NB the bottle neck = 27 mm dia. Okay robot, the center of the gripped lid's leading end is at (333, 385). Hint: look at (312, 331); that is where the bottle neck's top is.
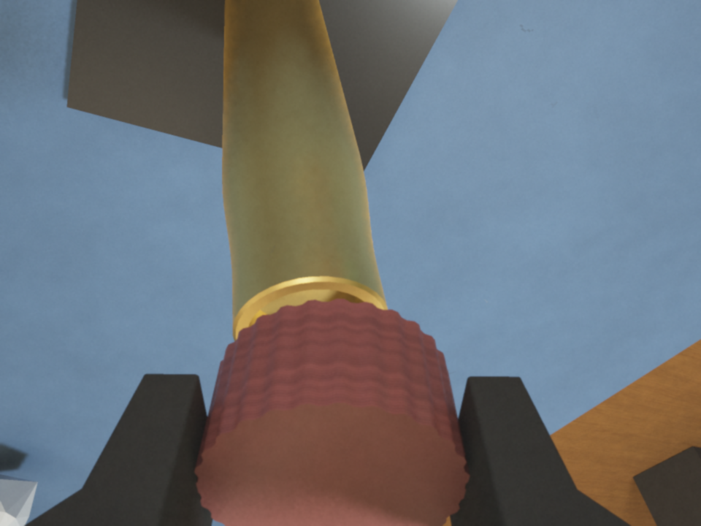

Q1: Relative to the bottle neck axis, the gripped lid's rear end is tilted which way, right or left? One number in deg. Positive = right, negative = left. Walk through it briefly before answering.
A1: Leading end at (333, 385)
10 mm back along its center line: (333, 444)
If it were straight, that would be at (343, 450)
The difference has a component of 9.4 px left
At about 7.57 px/mm, that's 9.4 / 7.57 = 1.2 mm
Its rear end leans asin(1.2 / 10) = 7° that way, so its leading end points right
Answer: -7
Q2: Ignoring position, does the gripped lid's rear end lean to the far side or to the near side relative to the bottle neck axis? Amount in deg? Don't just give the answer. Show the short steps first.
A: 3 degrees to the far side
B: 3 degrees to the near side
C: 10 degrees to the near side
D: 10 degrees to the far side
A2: Leading end at (333, 385)
10 mm back along its center line: (333, 444)
If it were straight, that would be at (343, 450)
The difference has a component of 6.0 px to the near side
At about 3.25 px/mm, that's 6.0 / 3.25 = 1.8 mm
Its rear end leans asin(1.8 / 10) = 10° that way, so its leading end points to the far side
Answer: C
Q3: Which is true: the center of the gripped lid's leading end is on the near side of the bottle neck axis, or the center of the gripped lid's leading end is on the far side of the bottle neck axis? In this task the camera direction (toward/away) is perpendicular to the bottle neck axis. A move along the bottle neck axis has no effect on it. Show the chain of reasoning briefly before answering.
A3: Leading end at (333, 385), bottle neck at (312, 331)
Gap along the axis ≈ 14.7 mm
Pushed straight on, it lands at (322, 306)
Its miss has a component of 23.0 px to the near side
Scale that way ≈ 3.6 px/mm
Offset = 23.0 / 3.6 = 6.4 mm
Answer: near side
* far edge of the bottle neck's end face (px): (318, 371)
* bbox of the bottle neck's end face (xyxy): [236, 281, 386, 372]
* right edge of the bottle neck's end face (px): (386, 320)
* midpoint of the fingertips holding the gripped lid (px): (333, 433)
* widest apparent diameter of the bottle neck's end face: 151 px
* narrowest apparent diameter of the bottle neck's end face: 89 px
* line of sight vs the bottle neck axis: 54 degrees
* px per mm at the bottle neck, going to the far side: 3.4
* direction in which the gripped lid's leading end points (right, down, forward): [-0.01, -0.60, 0.80]
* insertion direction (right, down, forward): [-0.15, -0.73, 0.67]
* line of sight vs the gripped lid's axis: 49 degrees
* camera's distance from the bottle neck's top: 9.6 cm
